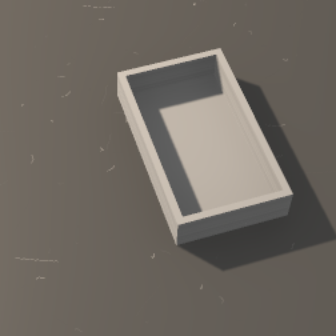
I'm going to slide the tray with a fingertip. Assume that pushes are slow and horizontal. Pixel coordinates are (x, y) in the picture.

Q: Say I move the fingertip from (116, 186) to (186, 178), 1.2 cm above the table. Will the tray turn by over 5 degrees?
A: Yes.
